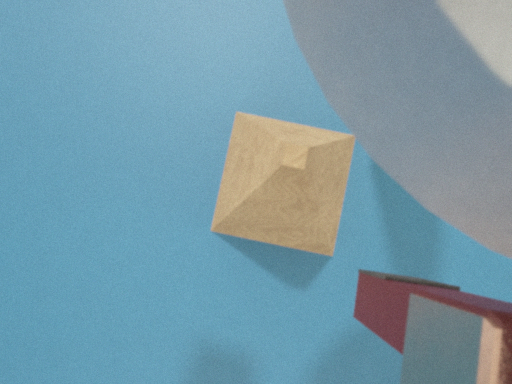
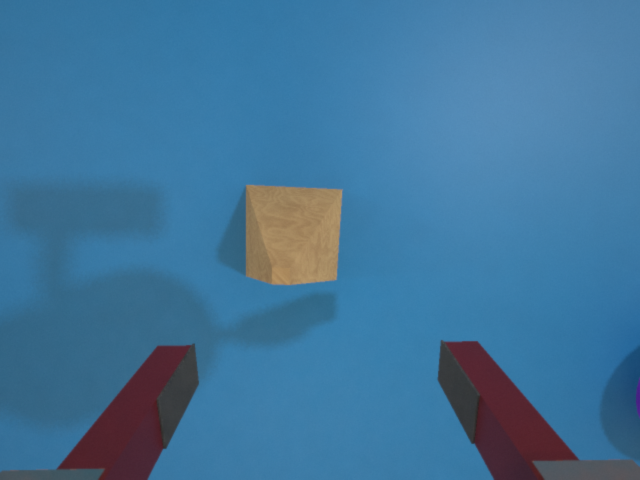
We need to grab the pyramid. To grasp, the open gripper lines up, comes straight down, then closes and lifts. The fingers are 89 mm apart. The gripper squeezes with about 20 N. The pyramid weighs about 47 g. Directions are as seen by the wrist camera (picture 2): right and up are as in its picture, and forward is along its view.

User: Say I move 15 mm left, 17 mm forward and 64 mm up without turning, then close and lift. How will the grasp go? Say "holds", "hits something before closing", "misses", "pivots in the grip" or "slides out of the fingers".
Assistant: misses
